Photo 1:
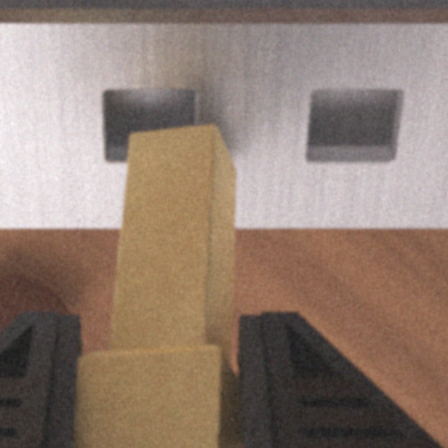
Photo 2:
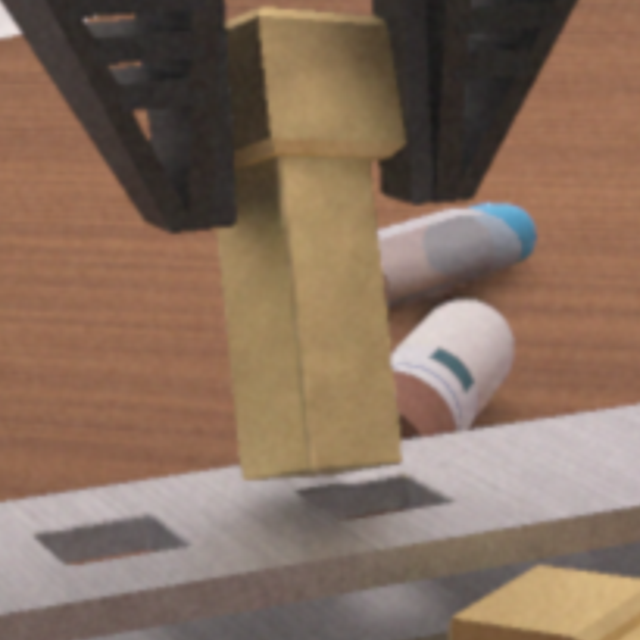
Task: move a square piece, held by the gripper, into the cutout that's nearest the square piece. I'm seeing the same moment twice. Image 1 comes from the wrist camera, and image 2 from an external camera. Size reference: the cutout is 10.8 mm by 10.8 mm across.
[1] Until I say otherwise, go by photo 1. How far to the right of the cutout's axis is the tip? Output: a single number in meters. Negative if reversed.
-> 0.0040

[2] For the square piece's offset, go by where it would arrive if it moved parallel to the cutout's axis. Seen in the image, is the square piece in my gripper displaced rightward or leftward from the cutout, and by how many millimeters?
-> Rightward, 4.0 mm

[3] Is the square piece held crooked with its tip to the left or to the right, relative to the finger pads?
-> Right

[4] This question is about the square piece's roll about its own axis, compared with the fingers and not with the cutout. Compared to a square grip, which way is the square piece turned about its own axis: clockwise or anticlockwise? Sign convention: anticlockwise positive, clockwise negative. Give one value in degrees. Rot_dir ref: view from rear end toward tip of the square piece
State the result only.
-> 17

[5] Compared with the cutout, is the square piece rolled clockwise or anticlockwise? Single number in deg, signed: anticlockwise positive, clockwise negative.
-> 16

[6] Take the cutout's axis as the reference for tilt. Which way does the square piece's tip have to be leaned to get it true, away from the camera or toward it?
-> Away

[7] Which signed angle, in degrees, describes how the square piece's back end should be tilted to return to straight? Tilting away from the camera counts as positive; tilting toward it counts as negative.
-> -18°

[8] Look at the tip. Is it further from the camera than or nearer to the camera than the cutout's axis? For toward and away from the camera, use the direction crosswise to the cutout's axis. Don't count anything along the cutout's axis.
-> Further

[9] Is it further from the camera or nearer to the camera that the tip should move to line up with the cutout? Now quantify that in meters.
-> Nearer, 0.0019 m

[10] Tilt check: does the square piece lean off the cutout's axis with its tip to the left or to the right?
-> Right

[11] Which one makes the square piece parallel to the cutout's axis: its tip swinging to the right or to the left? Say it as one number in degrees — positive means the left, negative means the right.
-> 4
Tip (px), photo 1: (184, 152)
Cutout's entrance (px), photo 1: (149, 127)
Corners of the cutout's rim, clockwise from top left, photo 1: (103, 90), (196, 90), (194, 162), (105, 162)
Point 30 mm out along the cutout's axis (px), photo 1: (147, 317)
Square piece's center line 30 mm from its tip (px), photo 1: (168, 402)
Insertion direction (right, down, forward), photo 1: [0.00, -0.54, 0.84]
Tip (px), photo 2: (322, 472)
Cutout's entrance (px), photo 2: (374, 496)
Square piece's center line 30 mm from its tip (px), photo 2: (287, 135)
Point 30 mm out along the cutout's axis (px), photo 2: (360, 155)
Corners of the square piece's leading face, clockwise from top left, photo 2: (239, 482), (310, 469), (406, 463), (333, 475)
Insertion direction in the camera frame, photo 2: [0.04, 0.97, 0.23]
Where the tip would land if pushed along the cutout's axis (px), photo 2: (323, 497)
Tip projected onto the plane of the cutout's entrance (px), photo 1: (183, 140)

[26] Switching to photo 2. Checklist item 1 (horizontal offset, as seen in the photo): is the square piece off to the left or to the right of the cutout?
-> Left

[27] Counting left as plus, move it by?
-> -4.4 mm

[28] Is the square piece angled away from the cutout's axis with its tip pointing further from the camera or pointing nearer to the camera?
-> Nearer

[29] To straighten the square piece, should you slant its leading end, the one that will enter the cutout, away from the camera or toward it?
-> away
